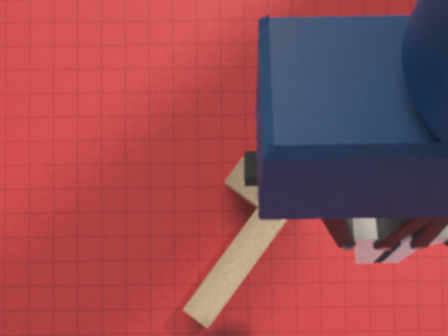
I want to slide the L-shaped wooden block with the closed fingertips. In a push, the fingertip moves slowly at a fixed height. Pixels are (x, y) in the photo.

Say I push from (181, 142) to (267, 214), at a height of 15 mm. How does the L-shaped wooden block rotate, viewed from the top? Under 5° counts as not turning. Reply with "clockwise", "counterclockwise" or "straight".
clockwise
